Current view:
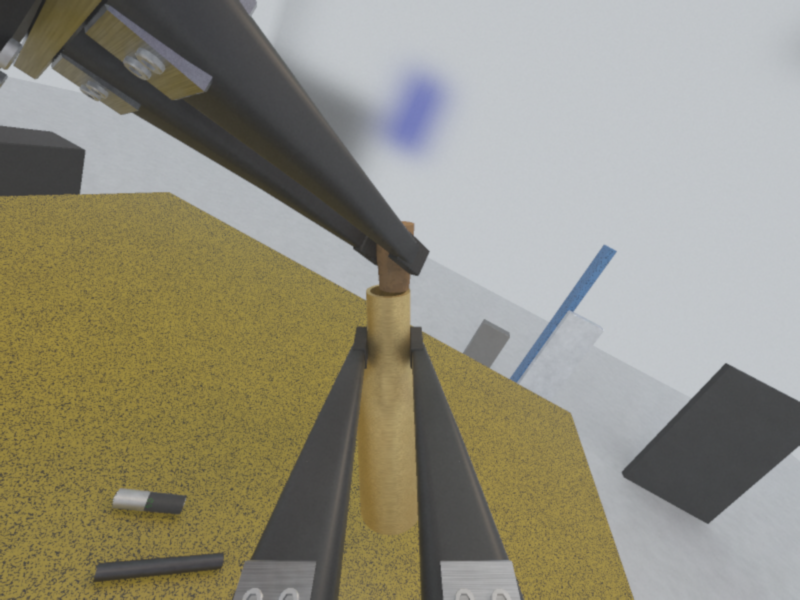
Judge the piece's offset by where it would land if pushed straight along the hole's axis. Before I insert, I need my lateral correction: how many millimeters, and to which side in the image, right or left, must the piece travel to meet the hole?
2.7 mm, left
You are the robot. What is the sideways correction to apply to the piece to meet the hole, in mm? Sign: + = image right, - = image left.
-2.7 mm
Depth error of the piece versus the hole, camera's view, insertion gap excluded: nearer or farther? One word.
farther
